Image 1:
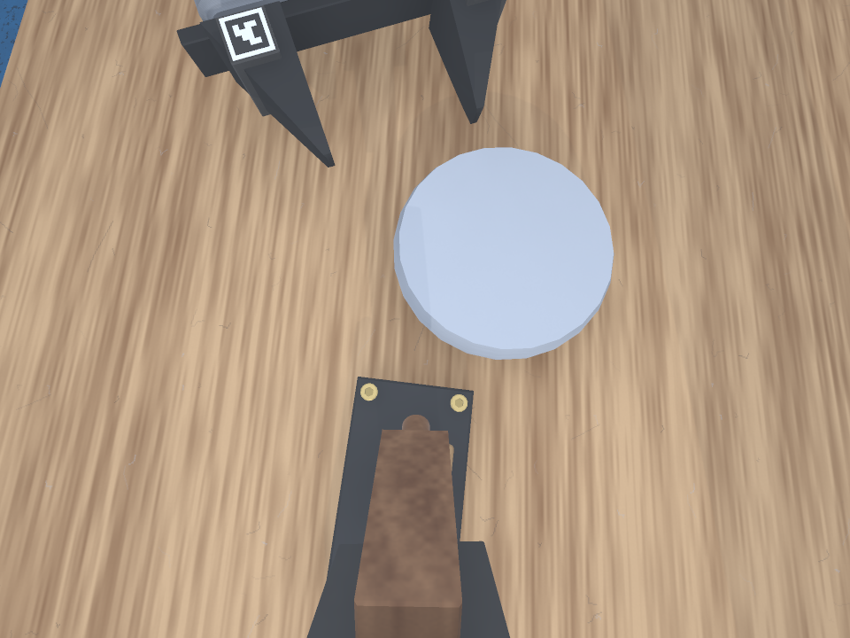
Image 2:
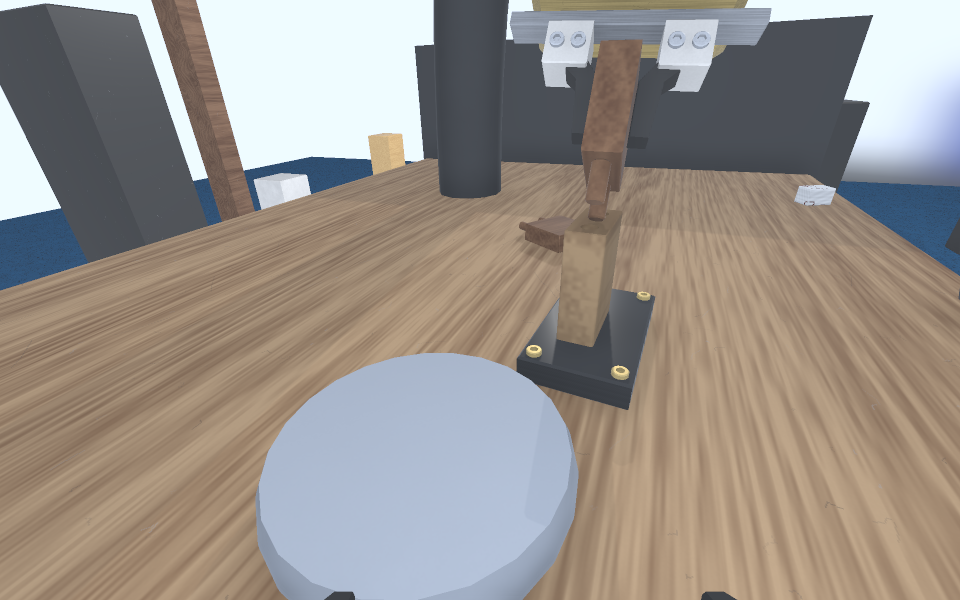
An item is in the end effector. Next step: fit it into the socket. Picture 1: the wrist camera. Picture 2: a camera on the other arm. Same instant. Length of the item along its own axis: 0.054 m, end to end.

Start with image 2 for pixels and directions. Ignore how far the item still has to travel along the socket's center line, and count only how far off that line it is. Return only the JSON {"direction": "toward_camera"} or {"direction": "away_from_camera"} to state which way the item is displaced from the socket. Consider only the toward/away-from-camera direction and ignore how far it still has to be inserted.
{"direction": "toward_camera"}

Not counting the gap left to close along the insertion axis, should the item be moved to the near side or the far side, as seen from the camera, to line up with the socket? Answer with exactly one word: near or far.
far

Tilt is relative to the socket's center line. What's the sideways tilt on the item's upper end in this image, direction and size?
Right, 4°

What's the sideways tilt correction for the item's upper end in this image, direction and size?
Left, 4°

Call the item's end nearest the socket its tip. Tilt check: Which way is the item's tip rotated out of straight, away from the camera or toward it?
The tip is rotated 32° toward the camera.

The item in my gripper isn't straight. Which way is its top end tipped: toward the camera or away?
Away from the camera.

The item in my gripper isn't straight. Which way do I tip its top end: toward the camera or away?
Toward the camera.
